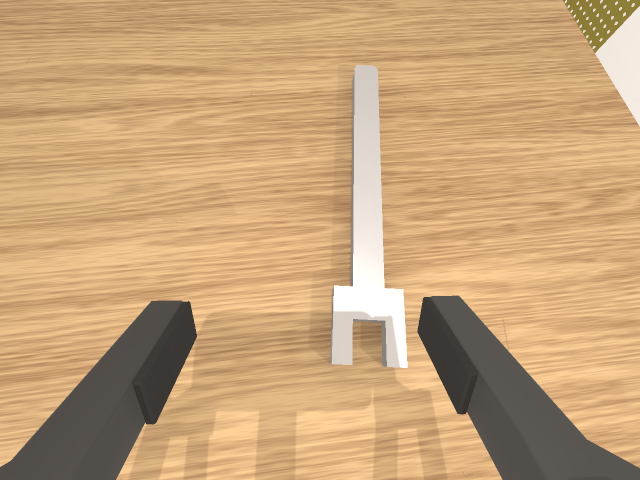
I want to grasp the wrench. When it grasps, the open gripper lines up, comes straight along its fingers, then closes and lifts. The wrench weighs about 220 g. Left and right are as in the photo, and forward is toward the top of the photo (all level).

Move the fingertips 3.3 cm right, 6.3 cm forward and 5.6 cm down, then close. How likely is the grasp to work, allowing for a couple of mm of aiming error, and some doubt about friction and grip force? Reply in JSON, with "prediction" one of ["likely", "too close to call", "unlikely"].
{"prediction": "too close to call"}

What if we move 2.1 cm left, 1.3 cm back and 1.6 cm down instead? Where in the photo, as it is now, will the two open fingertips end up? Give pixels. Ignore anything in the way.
(136, 369) and (338, 364)
